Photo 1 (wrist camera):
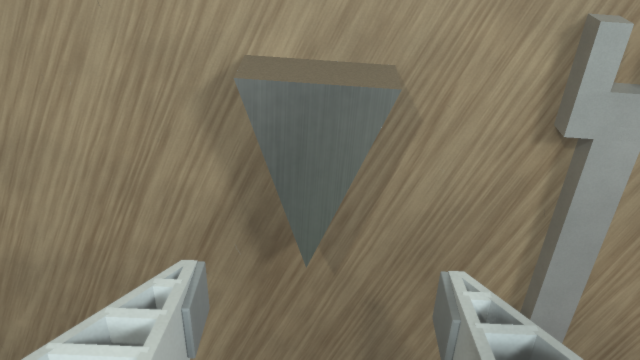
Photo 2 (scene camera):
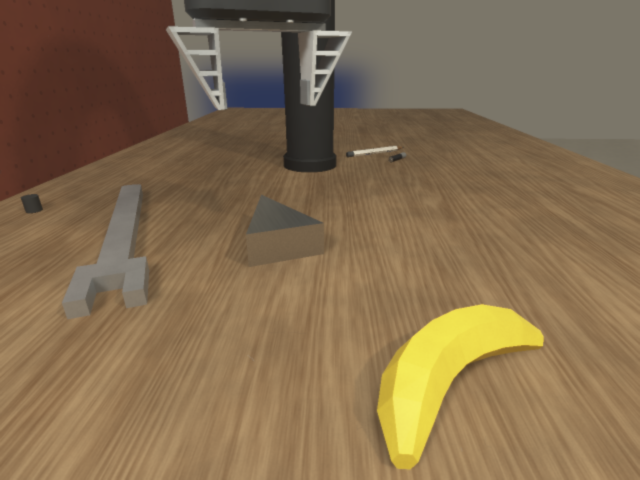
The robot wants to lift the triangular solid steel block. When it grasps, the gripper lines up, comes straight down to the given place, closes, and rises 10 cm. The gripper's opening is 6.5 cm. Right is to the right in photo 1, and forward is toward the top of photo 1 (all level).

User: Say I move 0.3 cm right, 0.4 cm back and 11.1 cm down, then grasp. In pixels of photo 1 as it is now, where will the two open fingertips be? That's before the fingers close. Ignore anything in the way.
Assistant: (263, 131) and (403, 137)

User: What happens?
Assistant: A finger hits the triangular solid steel block on the way in.

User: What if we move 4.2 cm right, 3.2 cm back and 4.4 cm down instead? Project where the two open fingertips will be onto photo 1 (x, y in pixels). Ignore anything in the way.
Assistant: (350, 274) and (520, 281)
